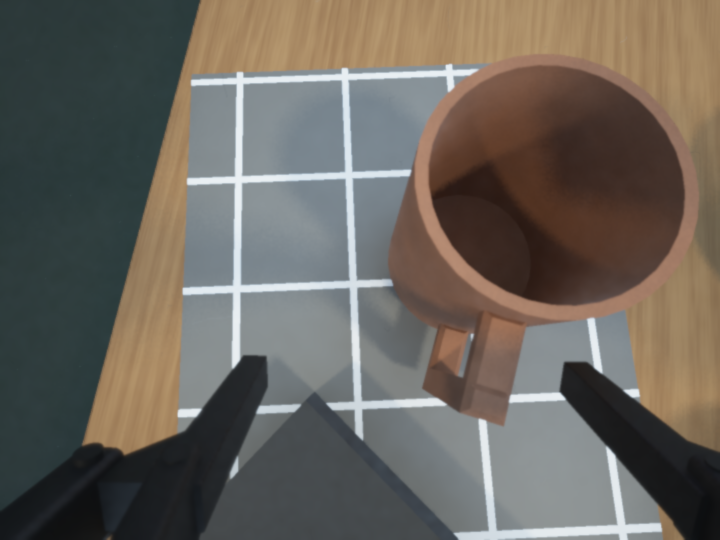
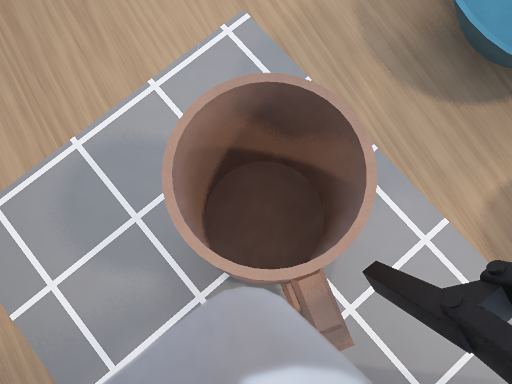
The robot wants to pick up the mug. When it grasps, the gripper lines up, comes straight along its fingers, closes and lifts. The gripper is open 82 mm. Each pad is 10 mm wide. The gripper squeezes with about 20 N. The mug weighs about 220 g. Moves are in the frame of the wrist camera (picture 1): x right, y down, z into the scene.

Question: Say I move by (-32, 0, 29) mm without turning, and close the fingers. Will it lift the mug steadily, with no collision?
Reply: No.
